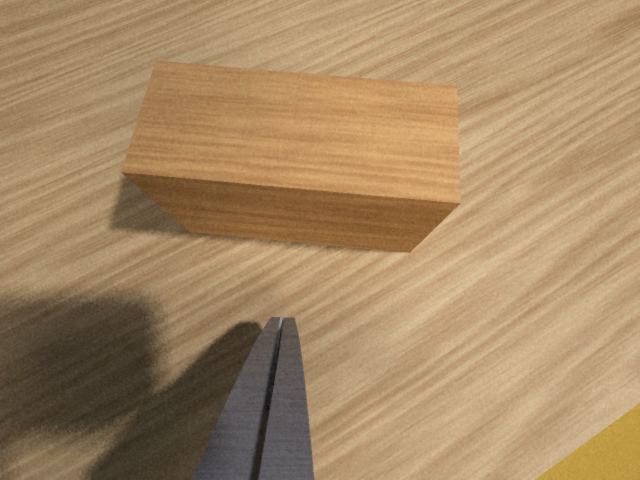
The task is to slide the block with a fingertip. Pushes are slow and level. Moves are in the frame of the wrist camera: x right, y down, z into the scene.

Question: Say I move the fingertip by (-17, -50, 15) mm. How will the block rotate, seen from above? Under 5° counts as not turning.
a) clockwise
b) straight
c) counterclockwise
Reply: a
